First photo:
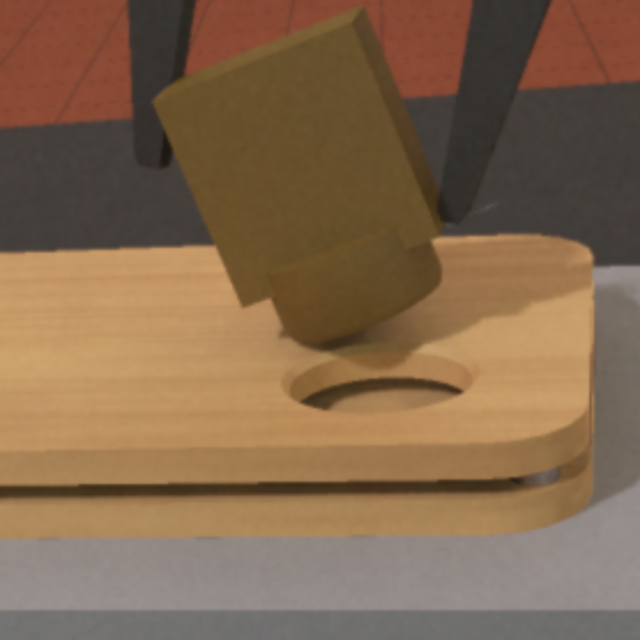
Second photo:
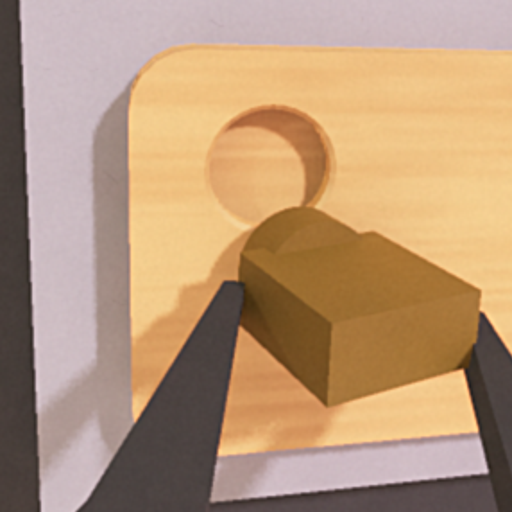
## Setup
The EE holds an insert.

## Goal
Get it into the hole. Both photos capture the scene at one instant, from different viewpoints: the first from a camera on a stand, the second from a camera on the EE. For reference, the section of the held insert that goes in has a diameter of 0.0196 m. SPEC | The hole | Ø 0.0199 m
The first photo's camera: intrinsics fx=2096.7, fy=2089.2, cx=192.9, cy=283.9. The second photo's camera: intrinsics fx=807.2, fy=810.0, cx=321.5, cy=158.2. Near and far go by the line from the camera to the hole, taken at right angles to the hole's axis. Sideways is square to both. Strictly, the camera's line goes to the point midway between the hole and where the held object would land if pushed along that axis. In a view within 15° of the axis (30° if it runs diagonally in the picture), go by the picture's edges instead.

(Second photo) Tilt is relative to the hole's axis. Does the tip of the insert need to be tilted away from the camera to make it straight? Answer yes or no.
yes
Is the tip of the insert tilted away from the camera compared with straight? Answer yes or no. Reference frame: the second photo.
no
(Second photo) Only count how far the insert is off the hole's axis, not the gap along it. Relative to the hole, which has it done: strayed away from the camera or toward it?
away
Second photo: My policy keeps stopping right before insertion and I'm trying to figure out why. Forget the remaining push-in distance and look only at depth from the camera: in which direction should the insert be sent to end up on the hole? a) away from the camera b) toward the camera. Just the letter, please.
b
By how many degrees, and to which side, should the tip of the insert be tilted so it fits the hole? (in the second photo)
15° to the right
